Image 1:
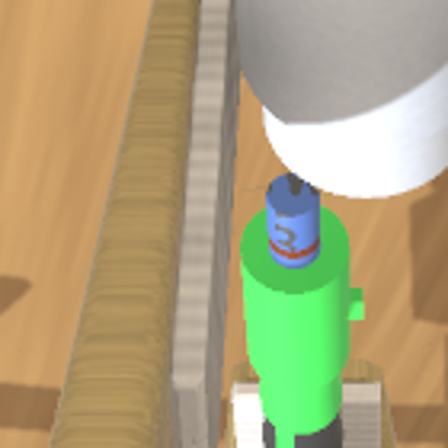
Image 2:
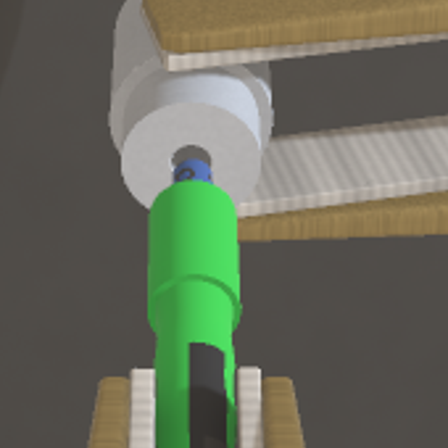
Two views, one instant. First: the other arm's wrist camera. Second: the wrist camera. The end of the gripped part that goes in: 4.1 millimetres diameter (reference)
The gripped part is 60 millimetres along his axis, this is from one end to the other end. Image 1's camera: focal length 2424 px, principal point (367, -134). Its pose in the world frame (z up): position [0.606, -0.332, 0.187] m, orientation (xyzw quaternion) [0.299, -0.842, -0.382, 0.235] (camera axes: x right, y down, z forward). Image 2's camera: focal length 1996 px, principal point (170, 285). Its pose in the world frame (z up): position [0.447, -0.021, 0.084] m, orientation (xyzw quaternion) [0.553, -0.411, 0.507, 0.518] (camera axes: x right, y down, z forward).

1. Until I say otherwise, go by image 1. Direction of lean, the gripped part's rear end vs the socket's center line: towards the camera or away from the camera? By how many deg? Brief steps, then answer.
Tip at (292, 194)
30 mm back along its center line: (300, 383)
If it were straight, that would be at (300, 381)
The difference has a component of 1.7 px towards the camera
At about 10.49 px/mm, that's 1.7 / 10.49 = 0.2 mm
Its rear end leans asin(0.2 / 30) = 0° that way
So: 0 degrees

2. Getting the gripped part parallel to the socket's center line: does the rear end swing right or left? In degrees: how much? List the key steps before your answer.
Tip at (292, 194)
30 mm back along its center line: (300, 383)
If it were straight, that would be at (300, 381)
The difference has a component of 0.1 px left
At about 11.62 px/mm, that's 0.1 / 11.62 = 0.0 mm
Its rear end leans asin(0.0 / 30) = 0° that way
So: 0 degrees

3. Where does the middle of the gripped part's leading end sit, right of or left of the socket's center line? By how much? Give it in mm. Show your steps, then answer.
Tip at (292, 194), socket at (367, 108)
Gap along the axis ≈ 11.4 mm
Pushed straight in, it lands at (288, 110)
Its miss has a component of 78.4 px left
Scale that way ≈ 13.7 px/mm
Offset = 78.4 / 13.7 = 5.7 mm
So: left, 5.7 mm
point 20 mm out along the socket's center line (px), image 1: (367, 250)
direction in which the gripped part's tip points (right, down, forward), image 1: [0.00, -0.65, -0.76]
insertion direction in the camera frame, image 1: [0.00, -0.64, -0.77]
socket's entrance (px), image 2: (191, 162)
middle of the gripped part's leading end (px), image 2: (192, 175)
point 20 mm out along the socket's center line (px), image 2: (191, 270)
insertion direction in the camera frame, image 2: [0.01, -0.59, 0.81]
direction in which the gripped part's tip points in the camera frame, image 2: [0.00, -0.59, 0.81]
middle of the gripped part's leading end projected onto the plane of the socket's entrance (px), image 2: (192, 117)
